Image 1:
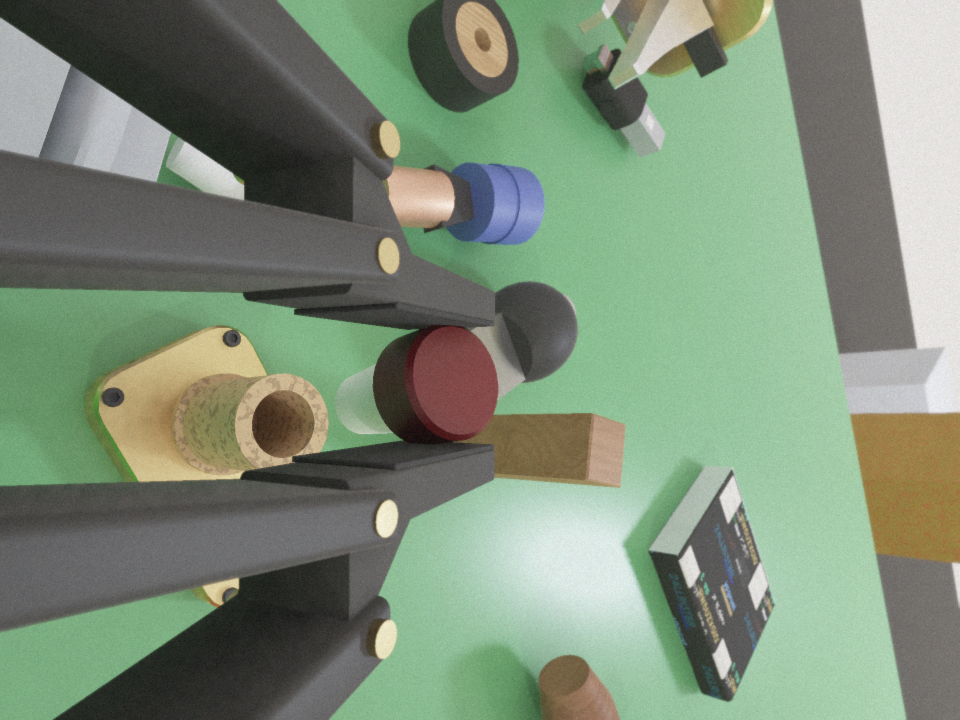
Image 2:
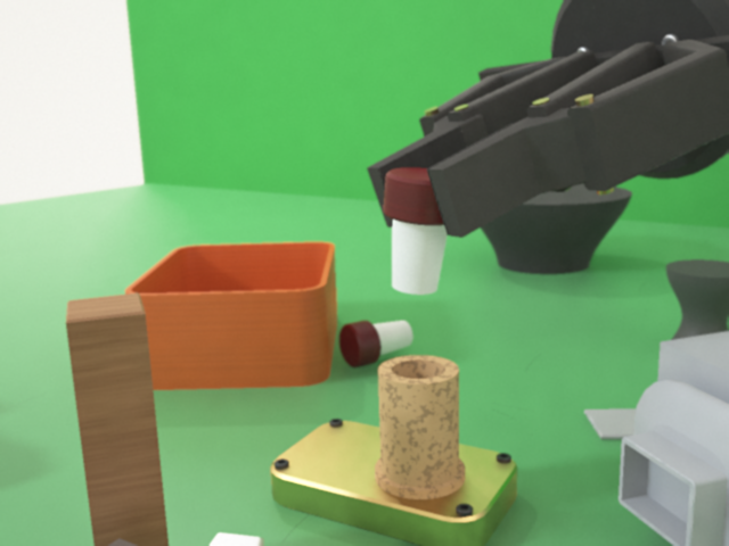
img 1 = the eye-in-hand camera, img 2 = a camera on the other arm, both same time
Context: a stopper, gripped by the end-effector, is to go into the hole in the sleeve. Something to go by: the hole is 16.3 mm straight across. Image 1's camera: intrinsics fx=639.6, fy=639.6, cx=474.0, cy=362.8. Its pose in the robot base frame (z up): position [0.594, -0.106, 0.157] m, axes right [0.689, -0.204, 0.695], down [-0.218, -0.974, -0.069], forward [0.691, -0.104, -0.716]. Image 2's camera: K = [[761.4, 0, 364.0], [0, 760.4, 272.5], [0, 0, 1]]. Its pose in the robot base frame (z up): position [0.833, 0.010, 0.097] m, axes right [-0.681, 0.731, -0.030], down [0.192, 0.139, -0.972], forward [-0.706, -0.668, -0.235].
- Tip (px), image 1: [361, 404]
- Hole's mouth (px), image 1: [284, 423]
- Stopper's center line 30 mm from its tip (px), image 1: [448, 382]
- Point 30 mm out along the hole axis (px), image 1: [354, 423]
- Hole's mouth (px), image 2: [418, 369]
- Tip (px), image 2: [414, 286]
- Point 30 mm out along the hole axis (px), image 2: [417, 272]
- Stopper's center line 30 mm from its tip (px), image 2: [424, 183]
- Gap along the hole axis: 27 mm
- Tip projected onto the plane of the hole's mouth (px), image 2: [415, 375]
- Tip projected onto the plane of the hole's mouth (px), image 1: [298, 406]

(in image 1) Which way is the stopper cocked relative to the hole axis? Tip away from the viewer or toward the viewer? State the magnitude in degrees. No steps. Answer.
Away, 2.8°

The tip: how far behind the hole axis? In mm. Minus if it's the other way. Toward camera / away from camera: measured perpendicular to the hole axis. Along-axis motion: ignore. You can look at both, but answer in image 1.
4

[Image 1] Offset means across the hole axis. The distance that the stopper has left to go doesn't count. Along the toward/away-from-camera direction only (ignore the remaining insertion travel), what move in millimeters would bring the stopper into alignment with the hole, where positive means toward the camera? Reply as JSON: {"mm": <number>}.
{"mm": 4}

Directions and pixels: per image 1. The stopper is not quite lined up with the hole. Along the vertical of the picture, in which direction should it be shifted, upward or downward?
Downward

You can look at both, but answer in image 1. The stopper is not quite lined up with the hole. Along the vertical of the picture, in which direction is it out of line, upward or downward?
Upward

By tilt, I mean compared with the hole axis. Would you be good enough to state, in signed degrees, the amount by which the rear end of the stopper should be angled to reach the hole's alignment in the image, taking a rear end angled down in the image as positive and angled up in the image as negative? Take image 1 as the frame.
+6.3°

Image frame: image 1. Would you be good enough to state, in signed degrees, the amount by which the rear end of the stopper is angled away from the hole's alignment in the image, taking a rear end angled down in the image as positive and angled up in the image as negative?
-6.3°
